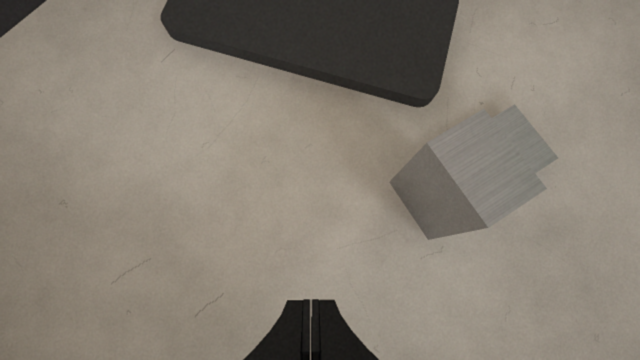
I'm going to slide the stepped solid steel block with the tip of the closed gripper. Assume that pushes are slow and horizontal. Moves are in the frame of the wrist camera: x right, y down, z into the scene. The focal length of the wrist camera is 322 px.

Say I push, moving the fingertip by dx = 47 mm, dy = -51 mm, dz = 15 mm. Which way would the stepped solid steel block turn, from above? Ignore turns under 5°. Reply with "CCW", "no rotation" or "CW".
CW

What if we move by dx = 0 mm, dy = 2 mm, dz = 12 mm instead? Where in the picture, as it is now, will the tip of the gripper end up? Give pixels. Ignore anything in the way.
[311, 304]

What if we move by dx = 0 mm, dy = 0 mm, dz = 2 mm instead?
[311, 310]
